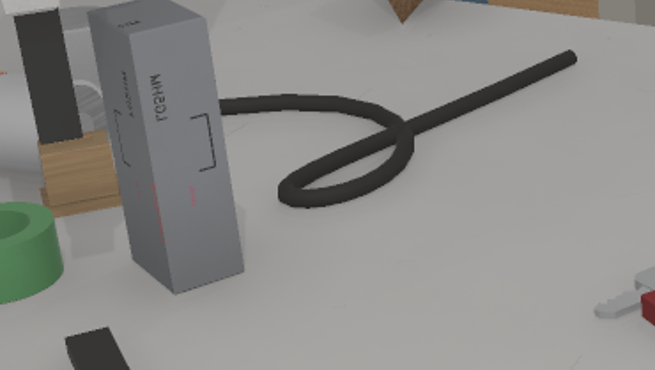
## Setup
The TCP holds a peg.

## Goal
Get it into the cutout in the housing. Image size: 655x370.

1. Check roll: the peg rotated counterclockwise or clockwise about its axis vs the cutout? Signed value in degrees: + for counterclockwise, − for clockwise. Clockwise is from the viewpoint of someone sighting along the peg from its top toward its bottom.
-1.2
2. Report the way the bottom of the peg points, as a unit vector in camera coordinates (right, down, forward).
[0.06, 0.91, 0.41]
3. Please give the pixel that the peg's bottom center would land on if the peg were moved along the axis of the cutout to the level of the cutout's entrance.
(78, 226)
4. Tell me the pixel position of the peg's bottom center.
(61, 138)
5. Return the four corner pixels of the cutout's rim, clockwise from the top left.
(53, 142), (91, 135), (92, 141), (54, 148)
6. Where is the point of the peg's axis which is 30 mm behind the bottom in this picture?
(40, 35)
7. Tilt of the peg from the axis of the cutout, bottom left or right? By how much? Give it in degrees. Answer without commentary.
Right, 0.2°
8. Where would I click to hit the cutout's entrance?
(73, 141)
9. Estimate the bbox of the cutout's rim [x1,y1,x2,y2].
[53, 135, 92, 148]
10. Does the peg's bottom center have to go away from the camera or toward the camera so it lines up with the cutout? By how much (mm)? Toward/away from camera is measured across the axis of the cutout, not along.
Away, 70 mm
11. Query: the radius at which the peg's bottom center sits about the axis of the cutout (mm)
70 mm
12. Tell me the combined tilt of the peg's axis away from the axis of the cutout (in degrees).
0.2°
